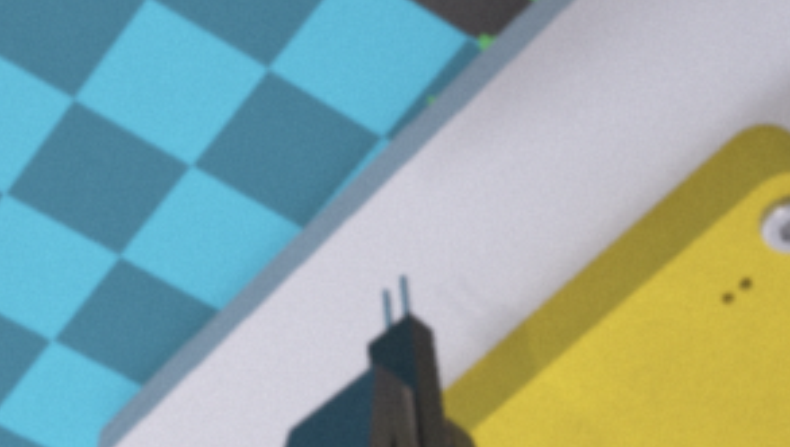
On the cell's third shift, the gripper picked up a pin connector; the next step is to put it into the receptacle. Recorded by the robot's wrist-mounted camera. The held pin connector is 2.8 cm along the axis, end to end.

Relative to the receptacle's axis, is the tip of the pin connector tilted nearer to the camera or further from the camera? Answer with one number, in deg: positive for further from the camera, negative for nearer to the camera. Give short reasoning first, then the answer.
If it were straight, the pin connector would be seen about 40° from end-on
It's seen about 40° from end-on
Its rear end leans 40 - 40 = 0°
Answer: 0
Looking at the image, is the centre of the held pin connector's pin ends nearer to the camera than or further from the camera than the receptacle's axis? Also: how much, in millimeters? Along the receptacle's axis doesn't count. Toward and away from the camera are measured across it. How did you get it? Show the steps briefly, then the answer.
Tip at (394, 285), receptacle at (738, 291)
Gap along the axis ≈ 0.1 mm
Pushed straight in, it lands at (394, 284)
Its miss has a component of 86.1 px nearer to the camera
Scale that way ≈ 7.36 px/mm
Offset = 86.1 / 7.36 = 11.7 mm
Answer: nearer, 11.7 mm
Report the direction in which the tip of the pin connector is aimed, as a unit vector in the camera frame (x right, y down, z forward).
[0.00, -0.40, 0.92]
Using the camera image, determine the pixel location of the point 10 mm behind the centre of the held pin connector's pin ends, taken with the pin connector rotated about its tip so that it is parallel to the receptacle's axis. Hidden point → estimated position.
(401, 352)
